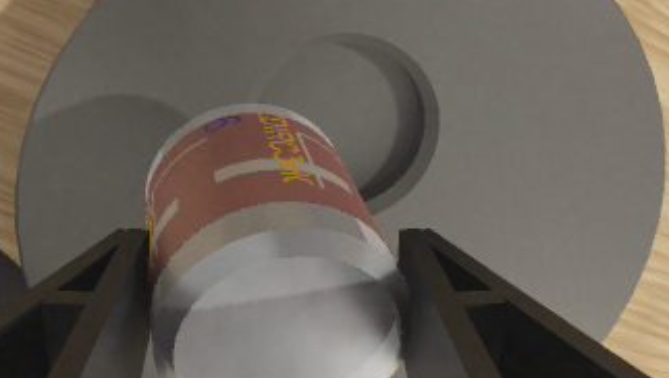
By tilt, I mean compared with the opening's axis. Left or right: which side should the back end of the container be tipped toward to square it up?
Left
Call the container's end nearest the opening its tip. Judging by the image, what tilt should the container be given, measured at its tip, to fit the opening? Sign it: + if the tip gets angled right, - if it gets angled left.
3°
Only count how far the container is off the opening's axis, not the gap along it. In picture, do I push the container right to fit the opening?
Yes
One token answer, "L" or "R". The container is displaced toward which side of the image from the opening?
L
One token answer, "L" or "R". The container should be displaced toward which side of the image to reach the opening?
R
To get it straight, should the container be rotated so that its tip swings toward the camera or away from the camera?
Away from the camera
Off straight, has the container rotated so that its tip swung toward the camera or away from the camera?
Toward the camera
